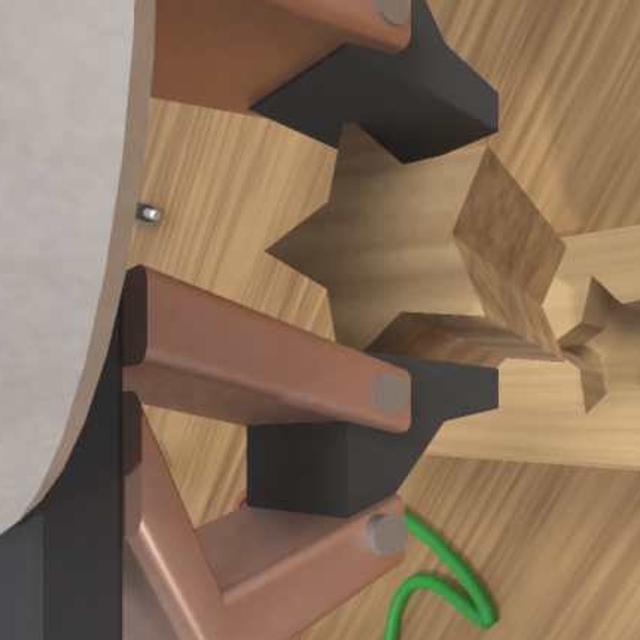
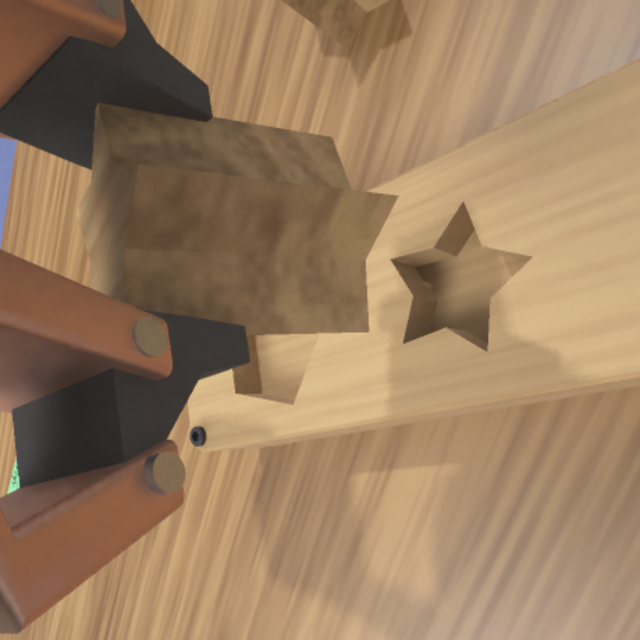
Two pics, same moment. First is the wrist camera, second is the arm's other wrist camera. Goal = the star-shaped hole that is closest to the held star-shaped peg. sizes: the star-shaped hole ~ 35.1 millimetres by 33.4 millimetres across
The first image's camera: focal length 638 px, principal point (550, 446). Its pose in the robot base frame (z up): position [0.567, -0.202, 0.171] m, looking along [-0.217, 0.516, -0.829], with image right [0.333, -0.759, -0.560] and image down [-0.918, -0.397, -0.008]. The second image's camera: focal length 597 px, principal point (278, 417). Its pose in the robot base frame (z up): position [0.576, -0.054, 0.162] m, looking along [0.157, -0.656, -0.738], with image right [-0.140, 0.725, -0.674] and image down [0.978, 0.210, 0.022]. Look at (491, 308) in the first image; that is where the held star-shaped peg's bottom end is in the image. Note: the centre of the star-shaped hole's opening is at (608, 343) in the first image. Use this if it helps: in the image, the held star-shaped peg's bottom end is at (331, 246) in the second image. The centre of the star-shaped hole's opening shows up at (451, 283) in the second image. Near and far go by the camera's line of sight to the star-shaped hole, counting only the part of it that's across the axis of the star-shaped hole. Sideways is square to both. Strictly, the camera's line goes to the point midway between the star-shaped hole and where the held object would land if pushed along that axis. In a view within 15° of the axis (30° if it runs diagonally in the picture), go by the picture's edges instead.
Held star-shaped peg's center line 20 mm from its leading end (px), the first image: (445, 280)
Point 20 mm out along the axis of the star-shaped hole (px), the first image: (564, 331)
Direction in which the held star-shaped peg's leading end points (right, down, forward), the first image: [0.27, 0.02, 0.96]
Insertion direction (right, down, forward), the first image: [0.56, 0.01, 0.83]
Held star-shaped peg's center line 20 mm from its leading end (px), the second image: (228, 240)
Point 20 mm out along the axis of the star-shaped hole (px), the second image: (407, 269)
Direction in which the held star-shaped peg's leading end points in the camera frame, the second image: [0.86, -0.09, 0.50]
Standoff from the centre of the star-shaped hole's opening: 46 mm
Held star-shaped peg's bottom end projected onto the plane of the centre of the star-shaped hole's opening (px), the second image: (452, 284)
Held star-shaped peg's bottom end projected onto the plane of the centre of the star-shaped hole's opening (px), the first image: (608, 343)

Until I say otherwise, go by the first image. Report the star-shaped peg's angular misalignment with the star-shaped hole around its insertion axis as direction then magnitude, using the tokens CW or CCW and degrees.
CCW 3

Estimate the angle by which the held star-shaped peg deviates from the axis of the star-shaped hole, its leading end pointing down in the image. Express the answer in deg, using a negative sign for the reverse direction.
6

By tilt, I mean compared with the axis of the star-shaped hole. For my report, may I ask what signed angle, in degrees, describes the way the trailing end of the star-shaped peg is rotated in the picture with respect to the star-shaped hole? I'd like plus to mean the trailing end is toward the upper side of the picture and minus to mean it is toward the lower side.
+6°

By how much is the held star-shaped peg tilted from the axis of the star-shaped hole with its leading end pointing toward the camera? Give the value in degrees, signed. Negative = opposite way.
-17

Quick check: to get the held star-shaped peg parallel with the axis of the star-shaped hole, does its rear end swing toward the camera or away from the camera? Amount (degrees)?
Away, 17°

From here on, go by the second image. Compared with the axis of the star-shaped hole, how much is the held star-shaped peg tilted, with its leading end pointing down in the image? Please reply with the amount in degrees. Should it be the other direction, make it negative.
-11
